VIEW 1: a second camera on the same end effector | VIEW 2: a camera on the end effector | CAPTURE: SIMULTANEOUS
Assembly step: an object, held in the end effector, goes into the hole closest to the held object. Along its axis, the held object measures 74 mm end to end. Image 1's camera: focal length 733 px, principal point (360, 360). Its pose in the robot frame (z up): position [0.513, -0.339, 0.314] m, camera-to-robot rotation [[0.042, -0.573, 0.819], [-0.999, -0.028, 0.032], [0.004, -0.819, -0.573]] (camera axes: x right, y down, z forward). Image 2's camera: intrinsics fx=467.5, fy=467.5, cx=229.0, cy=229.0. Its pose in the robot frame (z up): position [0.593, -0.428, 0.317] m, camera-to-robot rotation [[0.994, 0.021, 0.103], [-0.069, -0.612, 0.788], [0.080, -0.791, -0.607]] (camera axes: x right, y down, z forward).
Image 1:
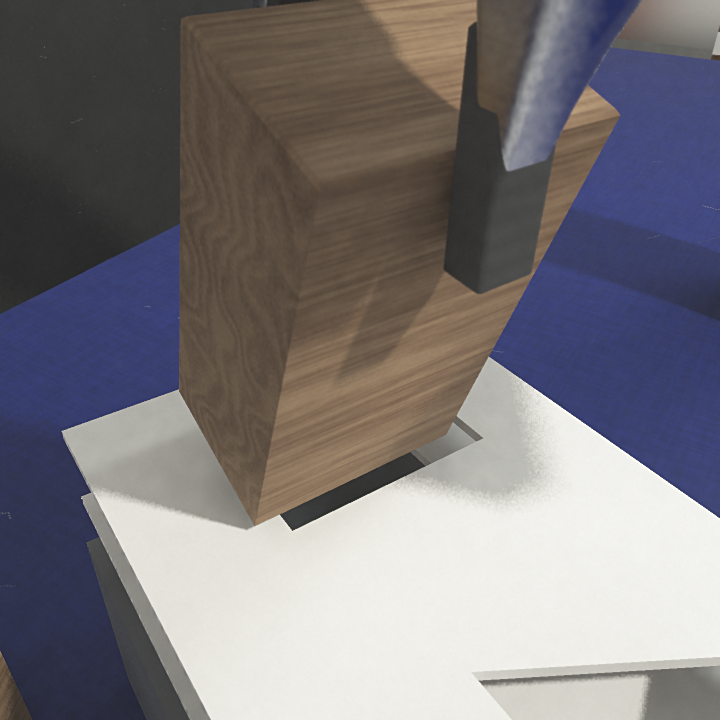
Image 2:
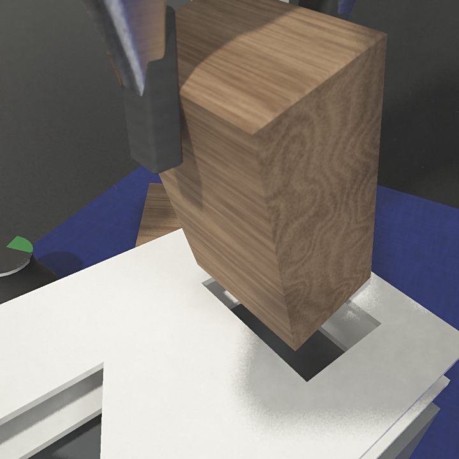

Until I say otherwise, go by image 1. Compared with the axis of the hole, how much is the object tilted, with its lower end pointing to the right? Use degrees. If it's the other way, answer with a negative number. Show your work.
Lower end at (315, 415)
50 mm back along its center line: (367, 222)
If it were straight, that would be at (305, 163)
The difference has a component of 59.6 px to the right
At about 6.78 px/mm, that's 59.6 / 6.78 = 8.8 mm
Its rear end leans asin(8.8 / 50) = 10° that way, so its lower end points to the left
Answer: -10
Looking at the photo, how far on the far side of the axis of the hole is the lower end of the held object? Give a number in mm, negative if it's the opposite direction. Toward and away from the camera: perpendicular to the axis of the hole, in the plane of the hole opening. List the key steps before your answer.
Image 1: lower end at (315, 415), hole at (347, 433)
Image 2: lower end at (279, 271), hole at (289, 302)
Let g be the gap along the axis, d the offset away from image 1's camera, and s the offset to the right in image 1
s ≈ -6.3 mm
In image 1 it looks 3.6 mm out along the axis: 0.76 g + 0.65 d + 0.02 s = 3.6
In image 2 it looks -4.7 mm across the axis (right is positive): 0.91 d + 0.41 s = -4.7
Solving: g = 6.9 mm, d = -2.3 mm
Answer: -2.3
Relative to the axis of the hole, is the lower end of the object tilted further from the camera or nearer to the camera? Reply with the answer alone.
further
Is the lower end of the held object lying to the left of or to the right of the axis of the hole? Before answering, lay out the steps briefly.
Lower end at (315, 415), hole at (347, 433)
Gap along the axis ≈ 7.0 mm
Pushed straight in, it lands at (316, 442)
Its miss has a component of 31.6 px to the left
Scale that way ≈ 4.99 px/mm
Offset = 31.6 / 4.99 = 6.3 mm
Answer: left
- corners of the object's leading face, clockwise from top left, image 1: (183, 394), (362, 328), (441, 435), (255, 523)
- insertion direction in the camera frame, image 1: [0.00, 0.82, 0.57]
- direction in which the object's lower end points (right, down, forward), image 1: [-0.19, 0.60, 0.78]
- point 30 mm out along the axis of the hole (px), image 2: (307, 222)
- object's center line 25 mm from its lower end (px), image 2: (269, 217)
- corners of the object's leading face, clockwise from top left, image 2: (200, 265), (267, 209), (367, 278), (295, 349)
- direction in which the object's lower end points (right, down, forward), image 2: [0.19, 0.62, 0.76]
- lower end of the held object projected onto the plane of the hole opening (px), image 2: (276, 288)
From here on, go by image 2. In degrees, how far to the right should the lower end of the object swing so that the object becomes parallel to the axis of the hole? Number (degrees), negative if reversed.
-12
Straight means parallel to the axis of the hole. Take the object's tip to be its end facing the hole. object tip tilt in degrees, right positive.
12
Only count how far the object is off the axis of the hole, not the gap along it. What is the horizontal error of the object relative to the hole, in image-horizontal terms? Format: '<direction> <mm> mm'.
left 4.6 mm
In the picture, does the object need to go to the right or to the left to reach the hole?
It needs to go to the right.
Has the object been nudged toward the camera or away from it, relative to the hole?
Away from it
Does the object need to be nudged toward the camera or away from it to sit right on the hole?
Toward it
